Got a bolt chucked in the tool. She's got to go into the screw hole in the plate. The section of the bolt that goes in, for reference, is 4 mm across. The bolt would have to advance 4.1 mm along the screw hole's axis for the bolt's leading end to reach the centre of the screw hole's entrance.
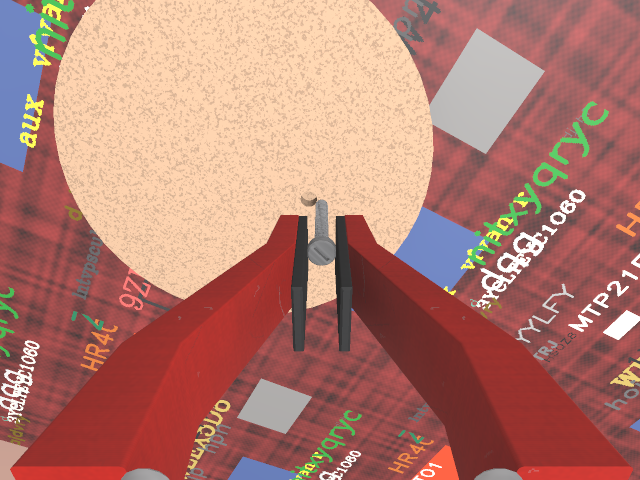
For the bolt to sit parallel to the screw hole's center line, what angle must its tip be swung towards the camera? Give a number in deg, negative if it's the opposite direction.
0
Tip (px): (321, 204)
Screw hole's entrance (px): (308, 199)
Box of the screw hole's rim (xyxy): [300, 191, 316, 206]
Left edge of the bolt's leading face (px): (315, 204)
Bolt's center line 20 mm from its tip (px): (321, 233)
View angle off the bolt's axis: 24°
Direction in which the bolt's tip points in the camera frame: [0.00, -0.49, 0.87]
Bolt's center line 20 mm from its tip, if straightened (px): (321, 233)
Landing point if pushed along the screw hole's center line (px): (321, 199)
